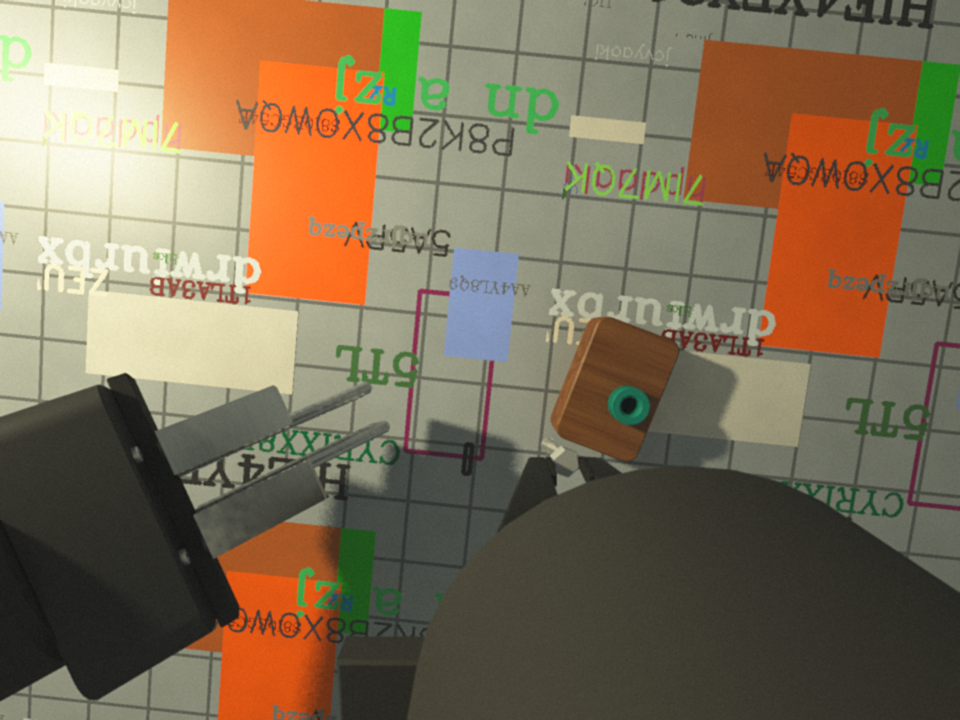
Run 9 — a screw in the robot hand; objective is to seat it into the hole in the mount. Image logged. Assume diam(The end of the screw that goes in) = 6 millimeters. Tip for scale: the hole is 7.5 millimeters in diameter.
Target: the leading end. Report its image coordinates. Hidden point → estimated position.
(548, 444)

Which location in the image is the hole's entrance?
(631, 406)

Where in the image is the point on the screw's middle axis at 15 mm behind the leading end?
(557, 454)

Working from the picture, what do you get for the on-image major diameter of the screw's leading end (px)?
14

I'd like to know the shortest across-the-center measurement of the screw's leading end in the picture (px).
13

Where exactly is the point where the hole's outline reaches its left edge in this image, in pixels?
(621, 406)

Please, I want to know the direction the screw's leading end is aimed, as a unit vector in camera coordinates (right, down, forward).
[-0.11, -0.08, 0.99]

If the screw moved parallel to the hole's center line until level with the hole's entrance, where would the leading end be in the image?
(546, 441)

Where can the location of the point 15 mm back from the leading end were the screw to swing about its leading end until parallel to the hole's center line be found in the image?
(553, 454)

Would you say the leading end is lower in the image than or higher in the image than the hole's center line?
Lower

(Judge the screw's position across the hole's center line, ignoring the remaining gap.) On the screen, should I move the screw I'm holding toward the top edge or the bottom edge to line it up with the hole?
top

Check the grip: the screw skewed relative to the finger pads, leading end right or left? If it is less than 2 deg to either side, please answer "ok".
Left

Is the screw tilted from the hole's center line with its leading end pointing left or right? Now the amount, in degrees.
7.0 deg left

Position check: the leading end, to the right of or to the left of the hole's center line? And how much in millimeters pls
34.6 mm left
